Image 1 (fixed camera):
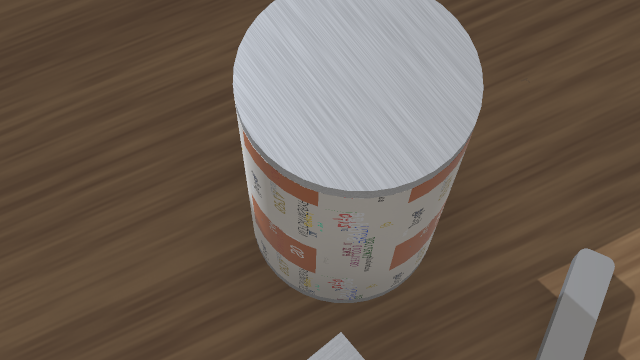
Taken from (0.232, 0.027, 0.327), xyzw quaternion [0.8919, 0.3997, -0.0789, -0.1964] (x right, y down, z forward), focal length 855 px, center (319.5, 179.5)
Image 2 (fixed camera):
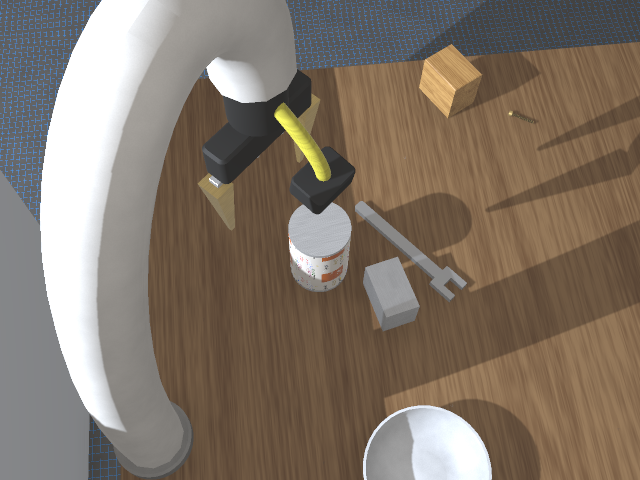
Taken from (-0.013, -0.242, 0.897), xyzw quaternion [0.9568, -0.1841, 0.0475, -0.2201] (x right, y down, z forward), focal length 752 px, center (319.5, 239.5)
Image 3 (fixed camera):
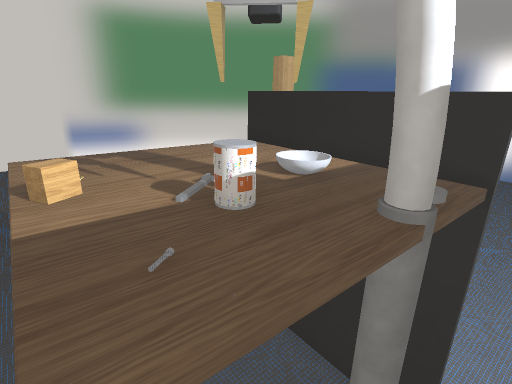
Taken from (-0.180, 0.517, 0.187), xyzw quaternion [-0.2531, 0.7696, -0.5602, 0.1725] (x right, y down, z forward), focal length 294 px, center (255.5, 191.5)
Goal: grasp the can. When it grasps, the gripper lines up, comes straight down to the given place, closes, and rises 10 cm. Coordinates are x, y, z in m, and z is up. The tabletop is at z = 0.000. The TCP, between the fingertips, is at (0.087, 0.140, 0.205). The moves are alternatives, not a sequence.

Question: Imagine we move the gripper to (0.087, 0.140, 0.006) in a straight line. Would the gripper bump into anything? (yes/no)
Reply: yes

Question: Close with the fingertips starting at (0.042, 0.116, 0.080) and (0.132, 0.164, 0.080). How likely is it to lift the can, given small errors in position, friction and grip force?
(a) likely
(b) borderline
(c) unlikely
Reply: c

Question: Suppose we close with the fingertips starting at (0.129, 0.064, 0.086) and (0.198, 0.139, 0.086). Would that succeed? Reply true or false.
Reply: false

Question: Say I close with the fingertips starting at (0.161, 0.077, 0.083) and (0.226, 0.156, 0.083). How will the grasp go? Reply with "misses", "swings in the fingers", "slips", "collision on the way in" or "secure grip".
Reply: misses

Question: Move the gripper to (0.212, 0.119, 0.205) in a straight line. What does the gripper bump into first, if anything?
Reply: Nothing

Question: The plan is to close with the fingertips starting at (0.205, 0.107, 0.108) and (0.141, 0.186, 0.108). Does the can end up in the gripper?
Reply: No.

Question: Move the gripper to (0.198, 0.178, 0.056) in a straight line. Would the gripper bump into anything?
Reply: Yes.

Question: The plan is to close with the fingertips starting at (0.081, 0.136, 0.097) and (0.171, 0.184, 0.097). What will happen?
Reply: It slips out as the fingers close.

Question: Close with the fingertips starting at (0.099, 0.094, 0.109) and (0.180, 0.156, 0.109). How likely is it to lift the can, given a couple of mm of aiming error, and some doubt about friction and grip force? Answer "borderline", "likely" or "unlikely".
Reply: borderline

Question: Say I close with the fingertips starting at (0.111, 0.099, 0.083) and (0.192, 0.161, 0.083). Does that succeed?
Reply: Yes.
